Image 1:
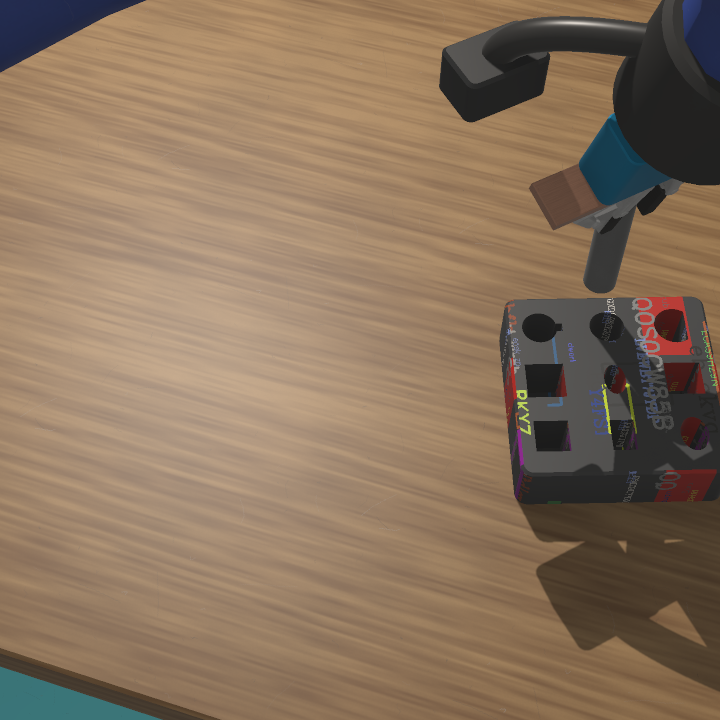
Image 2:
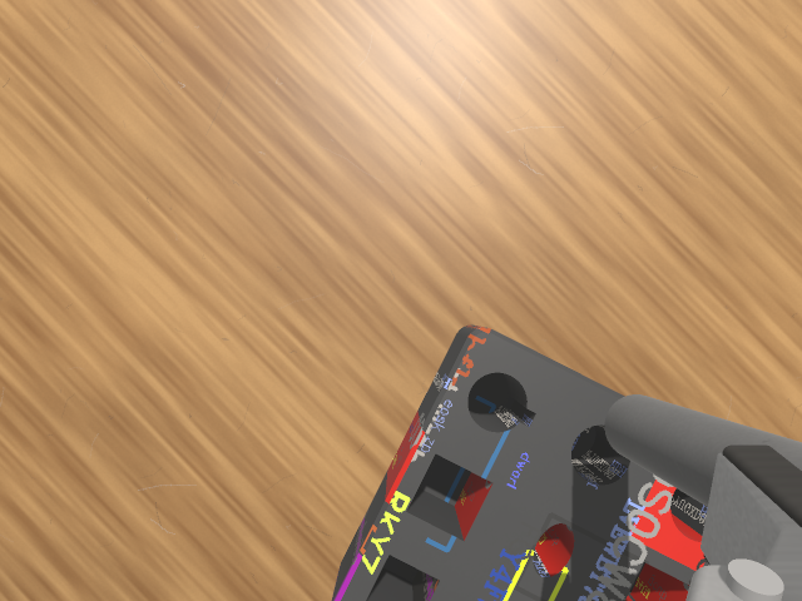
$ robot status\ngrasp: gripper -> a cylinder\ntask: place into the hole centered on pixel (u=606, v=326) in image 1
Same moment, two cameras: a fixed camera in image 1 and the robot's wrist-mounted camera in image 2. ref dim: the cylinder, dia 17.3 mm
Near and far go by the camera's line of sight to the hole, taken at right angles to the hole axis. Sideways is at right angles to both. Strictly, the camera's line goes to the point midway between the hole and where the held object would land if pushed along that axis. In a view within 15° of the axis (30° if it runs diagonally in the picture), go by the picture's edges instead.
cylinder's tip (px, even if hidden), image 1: [598, 282]
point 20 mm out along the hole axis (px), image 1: [613, 305]
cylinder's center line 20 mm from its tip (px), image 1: [604, 259]
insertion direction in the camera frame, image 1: [0.00, 0.54, 0.84]
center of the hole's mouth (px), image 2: [601, 455]
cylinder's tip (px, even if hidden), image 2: [633, 425]
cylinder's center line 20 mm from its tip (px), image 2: [671, 442]
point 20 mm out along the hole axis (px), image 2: [629, 475]
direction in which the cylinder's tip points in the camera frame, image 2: [0.00, 0.04, 1.00]
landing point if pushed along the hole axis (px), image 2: [601, 409]
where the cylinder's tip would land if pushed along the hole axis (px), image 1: [592, 307]
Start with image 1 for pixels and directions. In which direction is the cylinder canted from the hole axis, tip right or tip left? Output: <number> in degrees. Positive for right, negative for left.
0.9
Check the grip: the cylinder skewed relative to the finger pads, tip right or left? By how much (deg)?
0.0 deg
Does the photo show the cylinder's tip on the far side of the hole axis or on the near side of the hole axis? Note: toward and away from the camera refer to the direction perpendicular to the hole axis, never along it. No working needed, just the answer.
far side
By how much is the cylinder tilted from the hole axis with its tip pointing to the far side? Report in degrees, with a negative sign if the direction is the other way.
-0.9
